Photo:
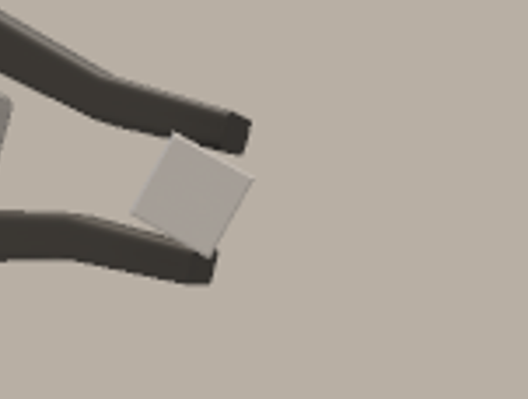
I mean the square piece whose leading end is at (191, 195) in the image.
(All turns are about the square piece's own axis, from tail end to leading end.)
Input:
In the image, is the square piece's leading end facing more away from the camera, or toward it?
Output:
Toward
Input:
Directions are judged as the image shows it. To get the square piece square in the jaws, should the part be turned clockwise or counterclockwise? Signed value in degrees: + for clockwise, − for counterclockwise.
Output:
-15
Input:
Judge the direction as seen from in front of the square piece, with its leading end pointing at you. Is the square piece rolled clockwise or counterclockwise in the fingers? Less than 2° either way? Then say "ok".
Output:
Clockwise
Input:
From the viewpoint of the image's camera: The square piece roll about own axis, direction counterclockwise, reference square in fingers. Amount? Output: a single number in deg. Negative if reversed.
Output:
-15
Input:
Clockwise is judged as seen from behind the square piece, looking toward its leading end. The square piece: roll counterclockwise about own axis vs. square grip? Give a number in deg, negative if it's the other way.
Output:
15
